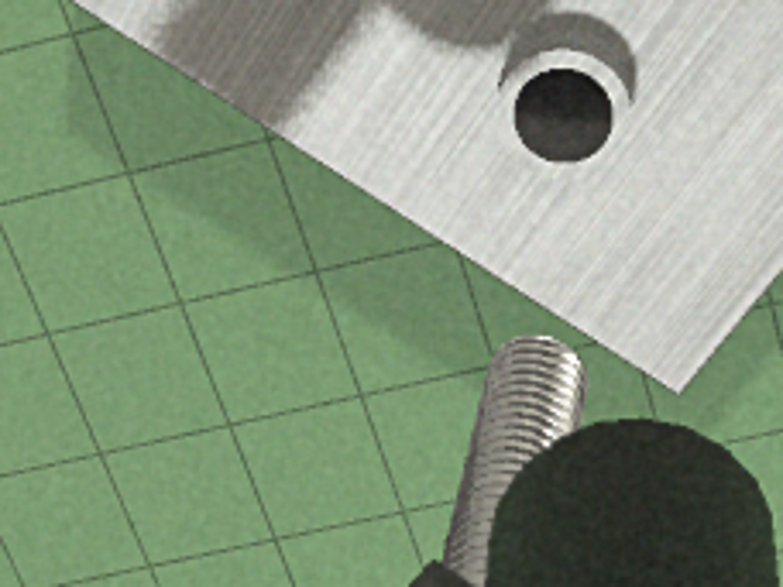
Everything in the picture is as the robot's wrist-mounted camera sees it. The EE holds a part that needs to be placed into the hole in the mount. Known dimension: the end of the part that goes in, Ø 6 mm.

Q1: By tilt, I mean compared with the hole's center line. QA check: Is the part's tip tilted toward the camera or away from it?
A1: The tip is tilted 5° toward the camera.
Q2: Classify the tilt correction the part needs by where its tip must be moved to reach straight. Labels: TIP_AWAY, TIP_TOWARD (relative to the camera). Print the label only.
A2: TIP_AWAY
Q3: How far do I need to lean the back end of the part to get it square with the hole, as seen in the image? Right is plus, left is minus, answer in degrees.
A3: 3°
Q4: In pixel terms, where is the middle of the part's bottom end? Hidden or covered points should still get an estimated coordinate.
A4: (538, 375)
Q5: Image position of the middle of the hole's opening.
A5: (563, 116)
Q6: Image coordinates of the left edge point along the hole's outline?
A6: (513, 110)
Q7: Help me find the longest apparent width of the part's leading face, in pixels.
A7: 100
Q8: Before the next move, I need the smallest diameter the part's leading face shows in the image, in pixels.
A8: 83
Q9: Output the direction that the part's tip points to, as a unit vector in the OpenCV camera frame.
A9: [0.10, -0.66, 0.74]
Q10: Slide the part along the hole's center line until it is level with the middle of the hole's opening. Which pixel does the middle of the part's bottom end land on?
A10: (564, 122)
